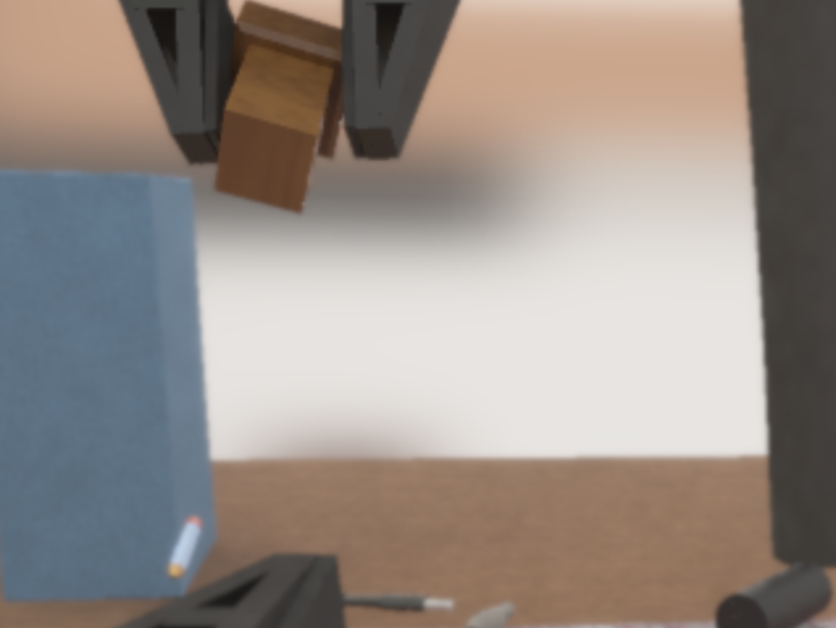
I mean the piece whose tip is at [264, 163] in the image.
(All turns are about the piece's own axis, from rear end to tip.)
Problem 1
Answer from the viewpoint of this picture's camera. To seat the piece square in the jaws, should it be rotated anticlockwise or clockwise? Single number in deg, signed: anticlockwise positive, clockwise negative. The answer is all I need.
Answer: +19

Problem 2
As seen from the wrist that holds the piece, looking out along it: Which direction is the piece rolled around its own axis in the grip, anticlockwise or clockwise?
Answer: anticlockwise
